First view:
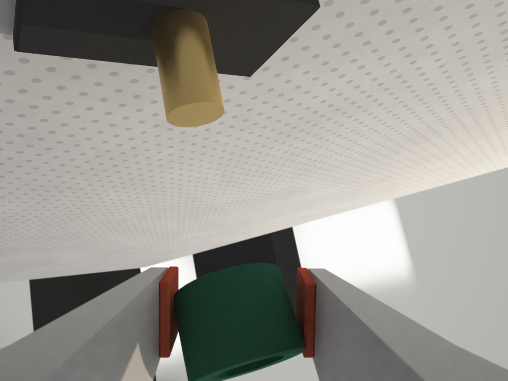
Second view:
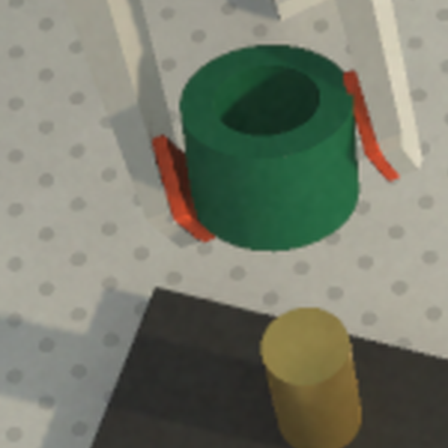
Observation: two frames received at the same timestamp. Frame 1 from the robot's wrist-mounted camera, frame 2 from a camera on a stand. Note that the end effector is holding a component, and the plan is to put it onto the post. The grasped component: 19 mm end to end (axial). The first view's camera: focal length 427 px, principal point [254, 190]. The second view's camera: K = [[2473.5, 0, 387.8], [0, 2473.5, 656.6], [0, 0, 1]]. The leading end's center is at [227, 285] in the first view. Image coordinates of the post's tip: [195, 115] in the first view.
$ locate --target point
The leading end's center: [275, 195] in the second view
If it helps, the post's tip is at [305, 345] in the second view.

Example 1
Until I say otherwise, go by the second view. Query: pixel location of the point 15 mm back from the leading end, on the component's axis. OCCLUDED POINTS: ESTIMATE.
[268, 122]
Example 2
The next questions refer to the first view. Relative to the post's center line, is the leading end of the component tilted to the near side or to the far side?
Far side
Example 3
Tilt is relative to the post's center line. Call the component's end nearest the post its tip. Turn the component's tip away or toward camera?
toward
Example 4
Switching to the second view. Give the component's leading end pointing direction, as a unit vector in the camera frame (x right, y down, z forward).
[0.04, 0.61, 0.79]
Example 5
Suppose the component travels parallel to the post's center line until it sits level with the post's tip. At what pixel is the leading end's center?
[304, 336]
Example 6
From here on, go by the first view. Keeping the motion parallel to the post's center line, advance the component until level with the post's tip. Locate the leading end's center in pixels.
[195, 112]
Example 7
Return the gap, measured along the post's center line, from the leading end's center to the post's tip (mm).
46.0 mm
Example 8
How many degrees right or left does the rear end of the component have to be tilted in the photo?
4.2° left.
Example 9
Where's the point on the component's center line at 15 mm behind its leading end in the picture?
[243, 347]
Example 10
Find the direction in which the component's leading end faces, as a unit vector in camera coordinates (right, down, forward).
[-0.28, -0.85, 0.45]
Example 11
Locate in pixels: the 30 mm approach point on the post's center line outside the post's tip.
[215, 222]
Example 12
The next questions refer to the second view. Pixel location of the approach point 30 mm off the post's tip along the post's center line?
[287, 257]
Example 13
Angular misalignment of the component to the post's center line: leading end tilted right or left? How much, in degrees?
Left, 4.4 deg
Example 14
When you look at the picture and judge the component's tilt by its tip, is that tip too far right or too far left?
The tip is too far left.
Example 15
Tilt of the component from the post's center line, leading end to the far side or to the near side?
Near side
